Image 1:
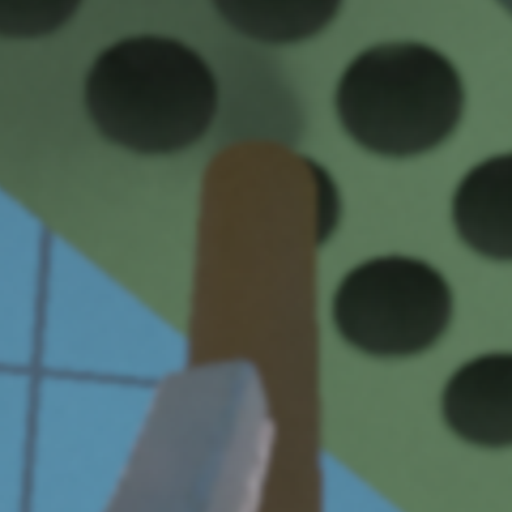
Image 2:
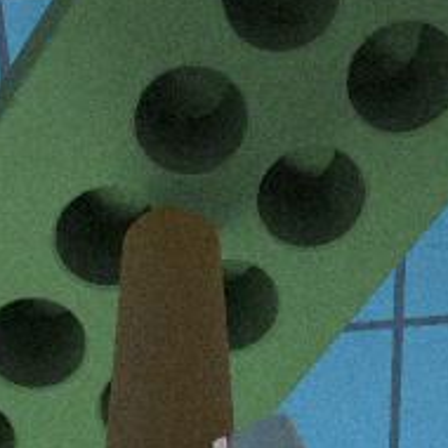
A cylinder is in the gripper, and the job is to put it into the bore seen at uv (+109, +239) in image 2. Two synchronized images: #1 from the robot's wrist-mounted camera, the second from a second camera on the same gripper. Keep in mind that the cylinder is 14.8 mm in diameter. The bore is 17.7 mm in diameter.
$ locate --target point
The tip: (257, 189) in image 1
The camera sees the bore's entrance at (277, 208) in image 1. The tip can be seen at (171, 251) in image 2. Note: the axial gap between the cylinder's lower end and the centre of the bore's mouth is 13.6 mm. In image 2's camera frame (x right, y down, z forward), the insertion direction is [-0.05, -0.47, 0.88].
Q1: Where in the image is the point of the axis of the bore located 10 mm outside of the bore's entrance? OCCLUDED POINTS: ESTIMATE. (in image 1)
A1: (275, 242)
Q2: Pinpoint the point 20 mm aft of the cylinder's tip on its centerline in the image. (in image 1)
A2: (255, 274)
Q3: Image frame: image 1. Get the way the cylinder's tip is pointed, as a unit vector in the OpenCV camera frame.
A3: [-0.12, -0.51, 0.85]
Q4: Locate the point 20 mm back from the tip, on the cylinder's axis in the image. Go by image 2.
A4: (171, 318)
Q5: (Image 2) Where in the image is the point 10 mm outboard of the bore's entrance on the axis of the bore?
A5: (109, 266)
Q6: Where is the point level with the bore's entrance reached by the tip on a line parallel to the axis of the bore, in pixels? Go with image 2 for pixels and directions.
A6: (167, 215)
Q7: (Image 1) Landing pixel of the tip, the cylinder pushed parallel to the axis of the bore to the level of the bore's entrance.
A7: (261, 143)
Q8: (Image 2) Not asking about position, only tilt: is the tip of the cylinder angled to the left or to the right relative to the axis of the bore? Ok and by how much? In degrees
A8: 3° right
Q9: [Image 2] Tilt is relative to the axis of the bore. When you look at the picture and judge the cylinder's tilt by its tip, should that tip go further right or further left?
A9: The tip should go further left.
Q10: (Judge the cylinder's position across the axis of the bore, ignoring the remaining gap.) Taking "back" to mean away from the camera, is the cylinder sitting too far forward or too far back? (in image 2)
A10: too far forward
